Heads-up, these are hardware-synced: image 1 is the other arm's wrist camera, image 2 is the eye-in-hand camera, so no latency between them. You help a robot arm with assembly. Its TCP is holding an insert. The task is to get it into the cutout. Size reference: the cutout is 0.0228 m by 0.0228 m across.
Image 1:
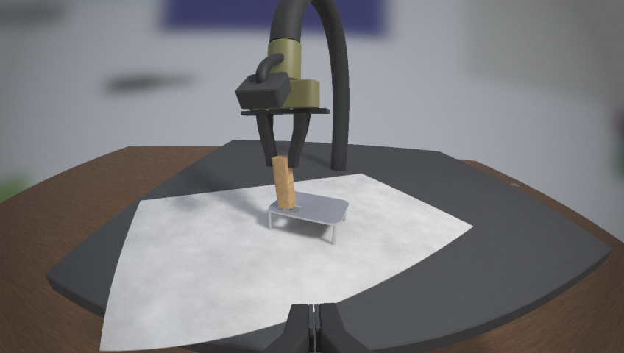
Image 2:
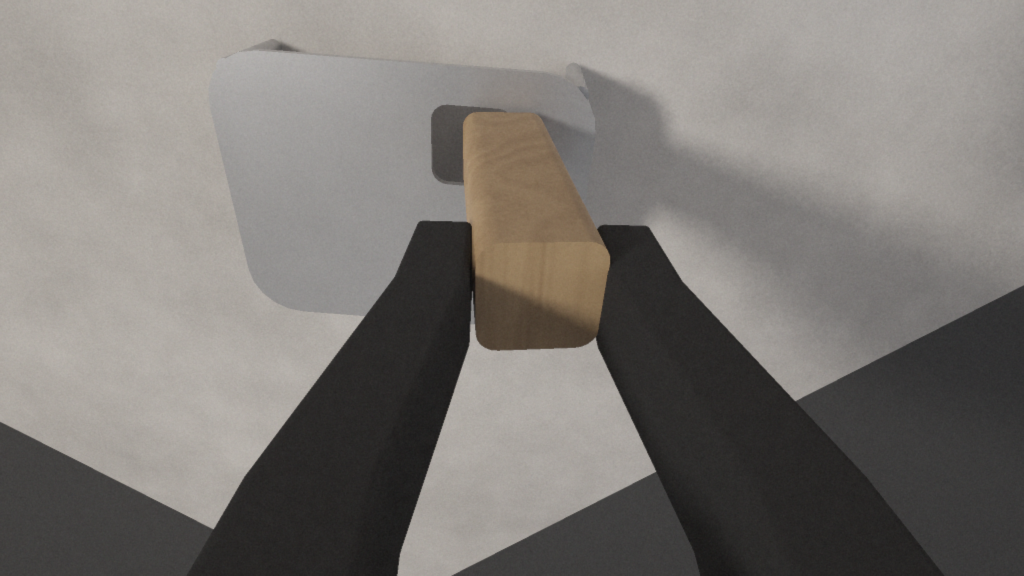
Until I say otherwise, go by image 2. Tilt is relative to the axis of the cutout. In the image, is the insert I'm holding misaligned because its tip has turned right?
No
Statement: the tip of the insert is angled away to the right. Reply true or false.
false
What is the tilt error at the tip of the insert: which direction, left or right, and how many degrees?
Left, 8.2°
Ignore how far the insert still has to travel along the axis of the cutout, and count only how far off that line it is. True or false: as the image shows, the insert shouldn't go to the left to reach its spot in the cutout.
False
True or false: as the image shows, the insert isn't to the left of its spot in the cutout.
True
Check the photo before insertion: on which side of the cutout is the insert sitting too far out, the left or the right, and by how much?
The right, 8.6 mm
